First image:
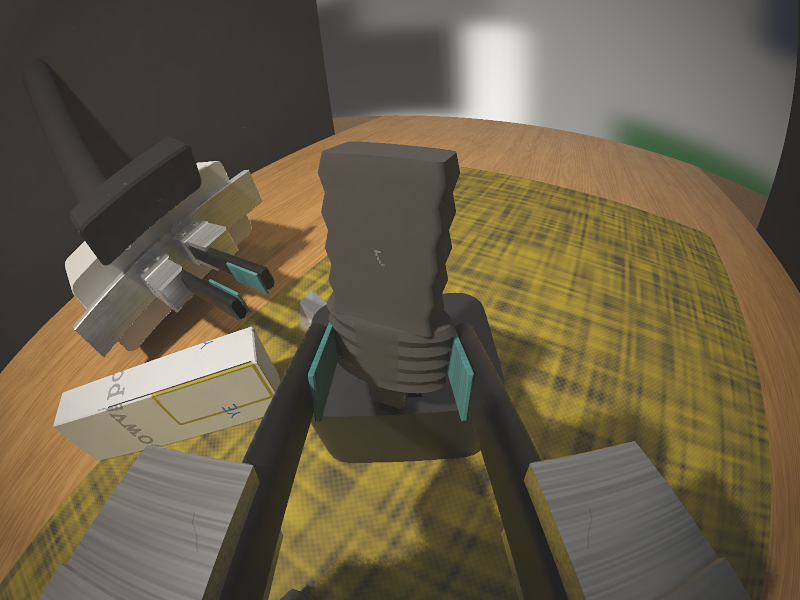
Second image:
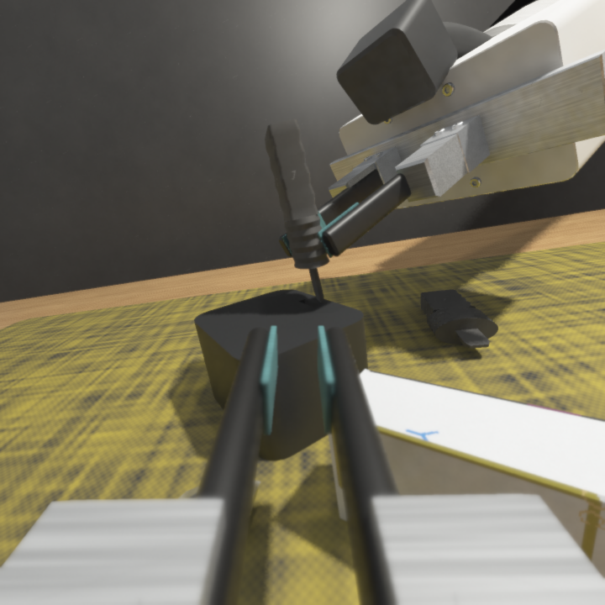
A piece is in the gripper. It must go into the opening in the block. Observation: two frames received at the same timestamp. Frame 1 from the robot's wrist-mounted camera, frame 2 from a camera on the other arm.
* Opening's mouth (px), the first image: (400, 393)
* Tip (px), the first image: (388, 403)
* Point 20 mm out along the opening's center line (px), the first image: (394, 347)
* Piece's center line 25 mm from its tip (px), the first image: (388, 338)
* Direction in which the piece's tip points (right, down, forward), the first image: [-0.02, 0.79, 0.61]
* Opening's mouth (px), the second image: (308, 302)
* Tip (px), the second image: (320, 300)
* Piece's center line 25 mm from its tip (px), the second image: (305, 239)
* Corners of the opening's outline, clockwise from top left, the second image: (298, 301), (304, 299), (320, 304), (313, 307)
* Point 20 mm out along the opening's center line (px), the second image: (302, 255)
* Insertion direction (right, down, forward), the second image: [0.14, 0.94, 0.31]
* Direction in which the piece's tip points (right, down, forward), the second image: [0.24, 0.94, 0.26]
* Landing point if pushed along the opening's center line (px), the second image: (320, 302)
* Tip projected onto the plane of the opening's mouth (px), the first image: (388, 404)
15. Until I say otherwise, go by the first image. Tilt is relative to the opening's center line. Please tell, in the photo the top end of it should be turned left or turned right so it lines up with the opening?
left
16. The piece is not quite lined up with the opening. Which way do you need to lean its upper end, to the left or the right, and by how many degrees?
To the left, 6.0°
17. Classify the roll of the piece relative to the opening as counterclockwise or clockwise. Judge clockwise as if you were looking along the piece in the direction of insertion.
Clockwise
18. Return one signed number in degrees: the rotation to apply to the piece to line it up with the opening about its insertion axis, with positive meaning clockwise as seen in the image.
-22.1
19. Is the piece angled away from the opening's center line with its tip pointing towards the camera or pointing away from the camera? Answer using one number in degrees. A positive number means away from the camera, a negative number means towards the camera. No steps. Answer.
-2.6
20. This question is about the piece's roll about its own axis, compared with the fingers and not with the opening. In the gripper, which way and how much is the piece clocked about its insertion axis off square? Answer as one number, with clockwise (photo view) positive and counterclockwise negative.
22.4°
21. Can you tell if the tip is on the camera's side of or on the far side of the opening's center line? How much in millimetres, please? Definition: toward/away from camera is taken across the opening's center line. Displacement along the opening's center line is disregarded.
3.0 mm to the camera's side
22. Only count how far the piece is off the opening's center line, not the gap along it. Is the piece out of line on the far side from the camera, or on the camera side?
On the camera side, 3.0 mm.
